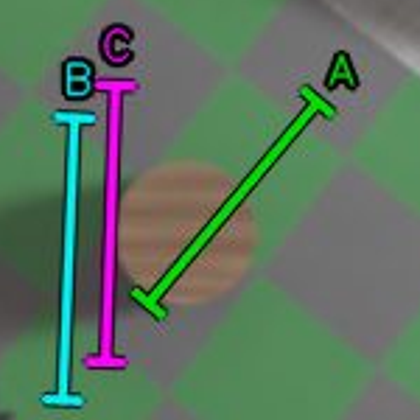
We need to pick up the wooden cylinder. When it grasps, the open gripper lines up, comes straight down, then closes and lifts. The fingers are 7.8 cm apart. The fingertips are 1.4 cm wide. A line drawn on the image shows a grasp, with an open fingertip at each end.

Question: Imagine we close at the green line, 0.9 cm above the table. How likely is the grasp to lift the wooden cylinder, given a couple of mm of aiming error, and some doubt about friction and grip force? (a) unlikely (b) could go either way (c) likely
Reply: c
